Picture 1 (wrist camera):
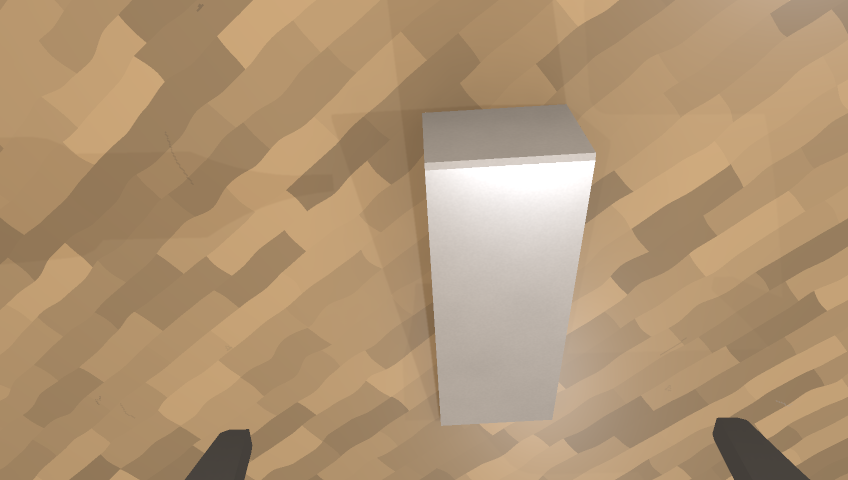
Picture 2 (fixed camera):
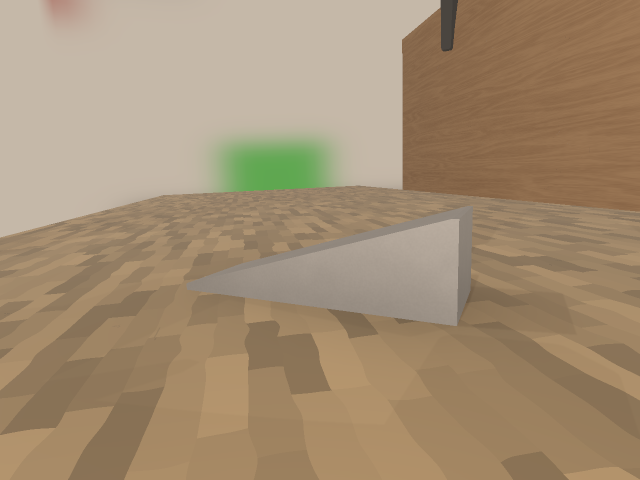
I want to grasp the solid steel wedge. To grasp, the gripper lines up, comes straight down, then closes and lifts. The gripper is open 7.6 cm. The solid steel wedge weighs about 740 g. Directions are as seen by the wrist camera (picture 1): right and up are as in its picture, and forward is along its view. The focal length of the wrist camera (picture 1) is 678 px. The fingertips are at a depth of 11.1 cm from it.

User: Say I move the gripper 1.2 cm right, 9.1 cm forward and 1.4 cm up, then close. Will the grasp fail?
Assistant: No
